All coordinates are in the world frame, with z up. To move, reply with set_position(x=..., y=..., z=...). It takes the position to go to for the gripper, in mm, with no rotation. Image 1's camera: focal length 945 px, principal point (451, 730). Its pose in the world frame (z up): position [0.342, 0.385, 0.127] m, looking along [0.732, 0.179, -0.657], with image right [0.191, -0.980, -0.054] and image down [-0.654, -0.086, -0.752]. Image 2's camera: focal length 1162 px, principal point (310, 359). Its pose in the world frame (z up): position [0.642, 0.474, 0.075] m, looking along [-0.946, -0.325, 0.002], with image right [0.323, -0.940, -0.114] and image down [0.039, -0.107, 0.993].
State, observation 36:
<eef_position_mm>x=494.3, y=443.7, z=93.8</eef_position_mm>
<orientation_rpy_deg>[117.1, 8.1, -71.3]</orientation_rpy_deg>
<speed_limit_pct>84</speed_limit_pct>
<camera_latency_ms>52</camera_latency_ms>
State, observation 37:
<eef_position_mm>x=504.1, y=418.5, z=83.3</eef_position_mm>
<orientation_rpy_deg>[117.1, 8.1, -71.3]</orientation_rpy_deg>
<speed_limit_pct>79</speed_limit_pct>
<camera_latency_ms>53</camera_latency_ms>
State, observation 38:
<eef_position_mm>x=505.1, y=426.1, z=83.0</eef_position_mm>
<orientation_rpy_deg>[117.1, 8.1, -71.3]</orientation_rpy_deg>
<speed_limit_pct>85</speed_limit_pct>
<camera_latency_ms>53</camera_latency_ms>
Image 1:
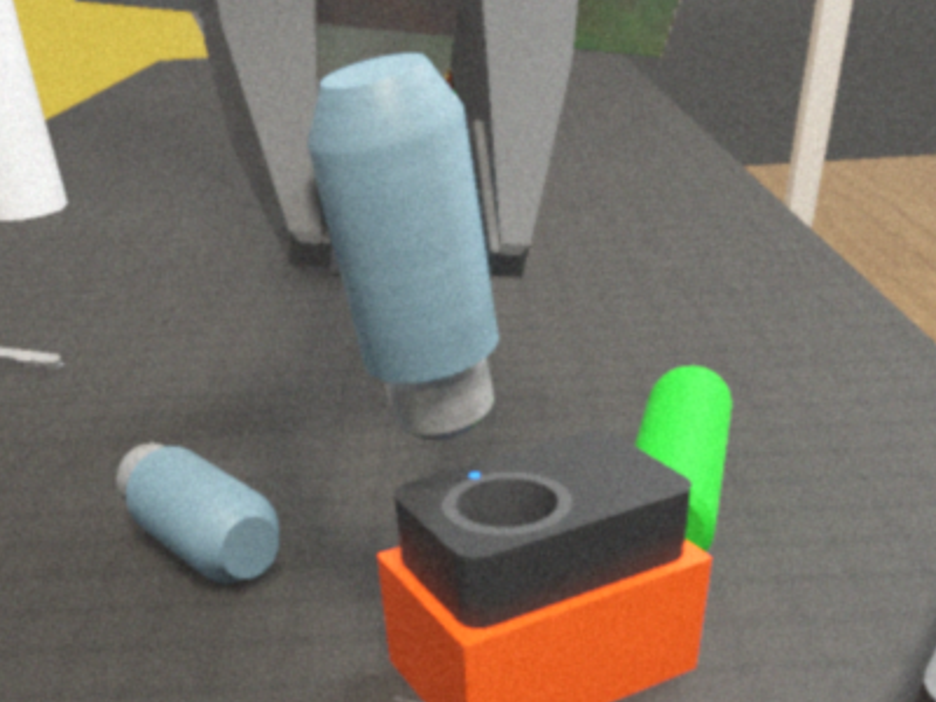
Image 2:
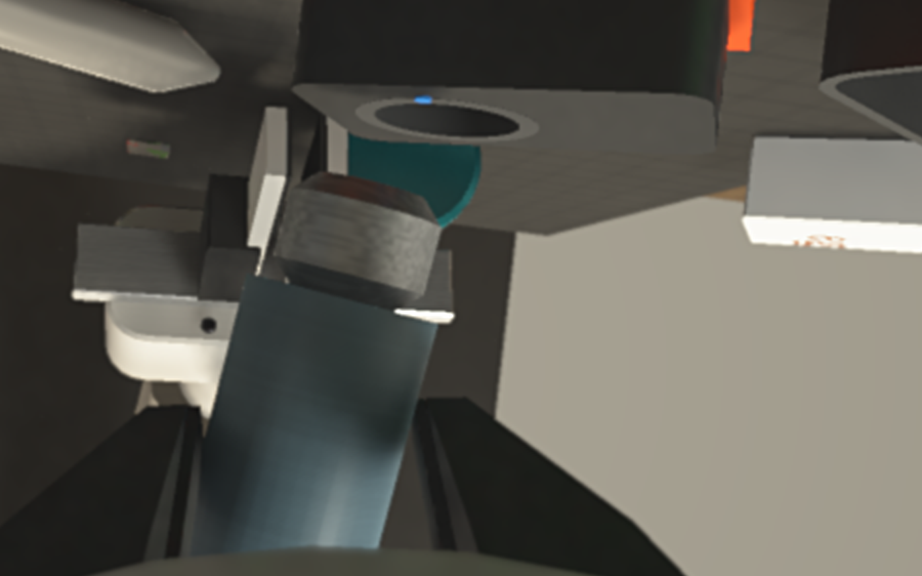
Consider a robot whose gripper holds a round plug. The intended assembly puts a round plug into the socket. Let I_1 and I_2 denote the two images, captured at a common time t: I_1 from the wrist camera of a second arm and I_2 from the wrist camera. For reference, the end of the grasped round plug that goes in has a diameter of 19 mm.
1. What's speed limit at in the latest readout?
85%
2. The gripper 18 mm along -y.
set_position(x=505.1, y=408.1, z=83.0)
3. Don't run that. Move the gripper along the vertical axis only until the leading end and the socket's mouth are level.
set_position(x=505.1, y=426.1, z=71.5)
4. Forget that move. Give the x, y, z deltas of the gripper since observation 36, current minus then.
x=10.8, y=-17.6, z=-10.8
